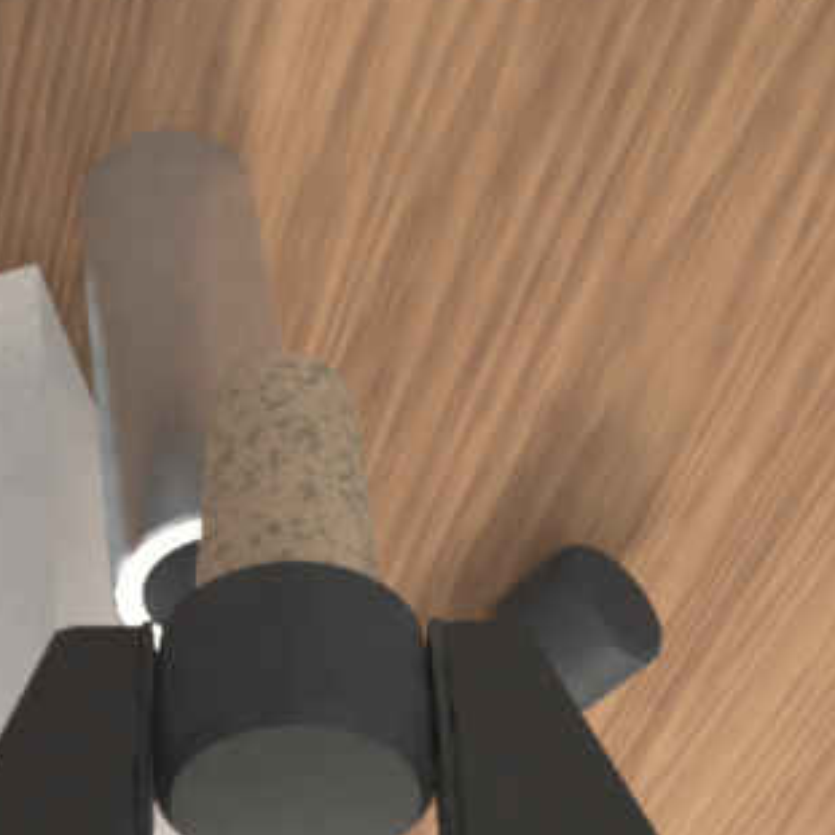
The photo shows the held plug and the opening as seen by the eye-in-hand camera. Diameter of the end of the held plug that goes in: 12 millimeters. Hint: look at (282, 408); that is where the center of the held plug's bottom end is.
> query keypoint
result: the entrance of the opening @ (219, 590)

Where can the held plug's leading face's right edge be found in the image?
(355, 402)
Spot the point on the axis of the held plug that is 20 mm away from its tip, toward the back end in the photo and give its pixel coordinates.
(289, 621)
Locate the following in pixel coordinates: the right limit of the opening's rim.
(297, 578)
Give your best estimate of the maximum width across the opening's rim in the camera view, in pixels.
158
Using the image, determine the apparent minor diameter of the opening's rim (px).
108
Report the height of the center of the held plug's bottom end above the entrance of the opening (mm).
2
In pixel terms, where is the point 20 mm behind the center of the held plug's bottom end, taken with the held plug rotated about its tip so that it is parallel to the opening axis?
(320, 615)
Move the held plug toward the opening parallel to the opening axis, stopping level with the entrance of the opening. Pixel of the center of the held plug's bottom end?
(279, 391)
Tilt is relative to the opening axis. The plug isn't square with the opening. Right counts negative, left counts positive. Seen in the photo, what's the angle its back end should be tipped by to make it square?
-6°
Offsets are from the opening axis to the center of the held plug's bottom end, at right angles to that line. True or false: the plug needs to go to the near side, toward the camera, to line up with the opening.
False
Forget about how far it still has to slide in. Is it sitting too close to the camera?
Yes
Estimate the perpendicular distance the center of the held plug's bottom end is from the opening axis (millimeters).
21
